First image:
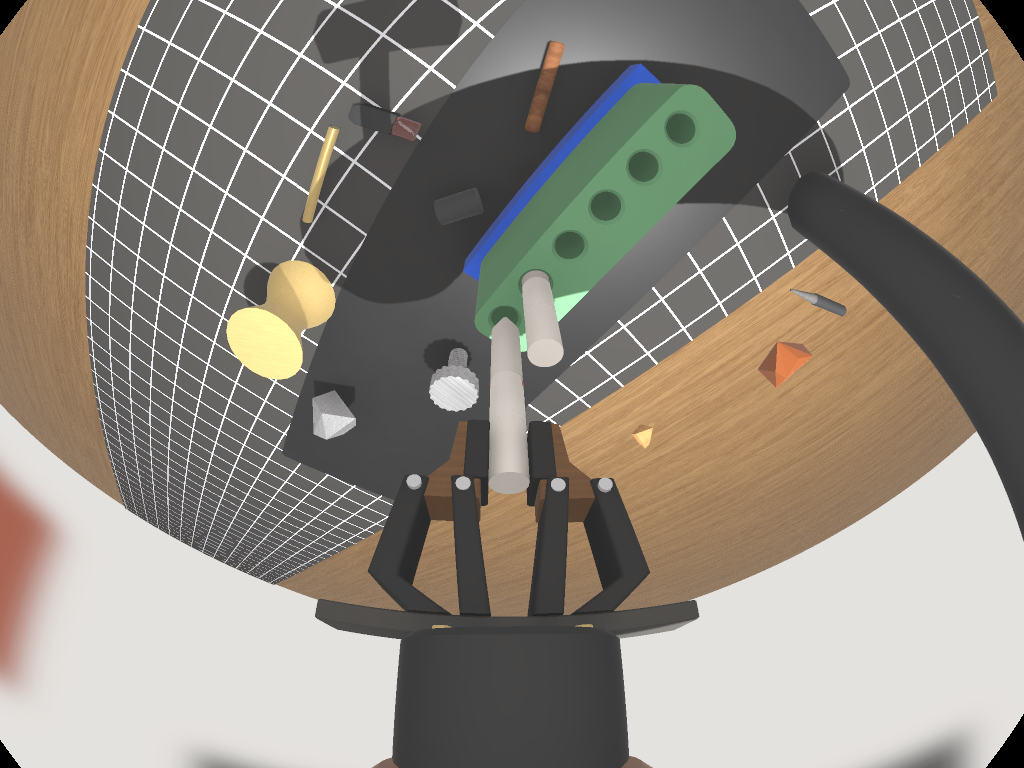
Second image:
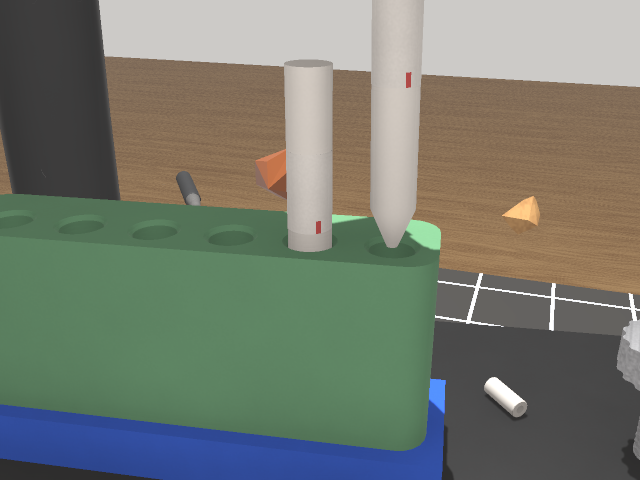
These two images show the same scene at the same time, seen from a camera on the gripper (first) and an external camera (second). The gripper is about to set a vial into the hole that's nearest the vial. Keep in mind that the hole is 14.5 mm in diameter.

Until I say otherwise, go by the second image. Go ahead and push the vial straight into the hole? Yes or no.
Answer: Yes. It's lined up and straight, so guide it straight in.
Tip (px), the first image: (505, 319)
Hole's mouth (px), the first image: (504, 319)
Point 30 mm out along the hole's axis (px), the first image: (505, 355)
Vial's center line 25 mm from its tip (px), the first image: (505, 348)
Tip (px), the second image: (392, 245)
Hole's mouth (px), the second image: (392, 246)
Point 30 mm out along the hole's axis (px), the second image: (396, 152)
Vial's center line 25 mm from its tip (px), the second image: (393, 168)
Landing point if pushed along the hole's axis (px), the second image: (392, 246)
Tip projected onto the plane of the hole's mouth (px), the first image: (505, 319)
